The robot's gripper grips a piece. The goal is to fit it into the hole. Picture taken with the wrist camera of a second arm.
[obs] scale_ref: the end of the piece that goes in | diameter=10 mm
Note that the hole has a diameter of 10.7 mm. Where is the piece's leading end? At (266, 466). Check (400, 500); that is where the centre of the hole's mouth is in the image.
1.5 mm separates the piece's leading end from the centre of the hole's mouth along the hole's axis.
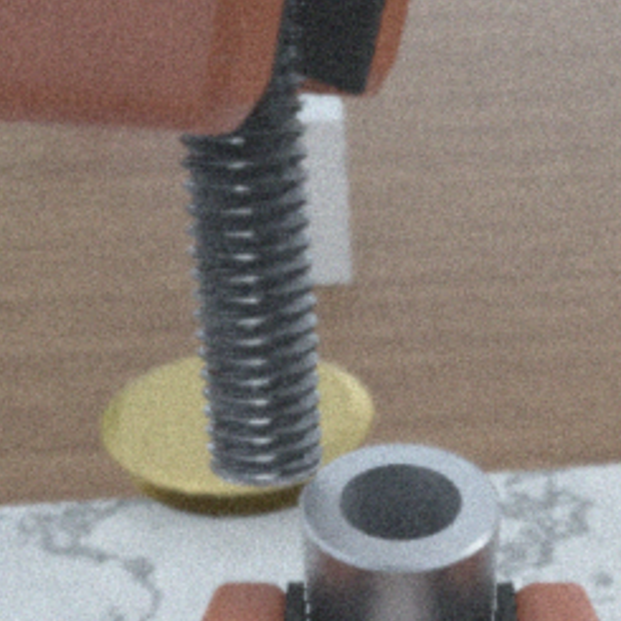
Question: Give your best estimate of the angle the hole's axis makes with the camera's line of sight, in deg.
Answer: 51.9°
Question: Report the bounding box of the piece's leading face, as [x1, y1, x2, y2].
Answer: [210, 446, 322, 488]
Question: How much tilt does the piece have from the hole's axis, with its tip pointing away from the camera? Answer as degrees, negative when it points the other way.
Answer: -14.3
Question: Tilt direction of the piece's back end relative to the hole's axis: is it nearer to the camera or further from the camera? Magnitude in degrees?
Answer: Further, 14.3°
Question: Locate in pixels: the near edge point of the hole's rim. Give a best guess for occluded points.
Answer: (405, 540)
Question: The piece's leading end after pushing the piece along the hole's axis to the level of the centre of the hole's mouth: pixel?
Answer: (268, 480)
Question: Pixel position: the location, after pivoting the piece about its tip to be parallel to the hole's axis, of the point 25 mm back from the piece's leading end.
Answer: (235, 178)
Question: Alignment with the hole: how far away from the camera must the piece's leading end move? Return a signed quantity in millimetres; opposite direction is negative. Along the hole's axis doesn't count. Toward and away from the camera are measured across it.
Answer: -4
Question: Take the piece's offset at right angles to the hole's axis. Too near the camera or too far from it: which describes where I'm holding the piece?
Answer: Too far from it.
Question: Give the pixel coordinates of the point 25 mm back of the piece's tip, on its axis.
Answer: (244, 154)
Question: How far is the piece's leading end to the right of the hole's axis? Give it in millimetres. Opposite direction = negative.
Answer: -11
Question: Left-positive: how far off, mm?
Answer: 11 mm
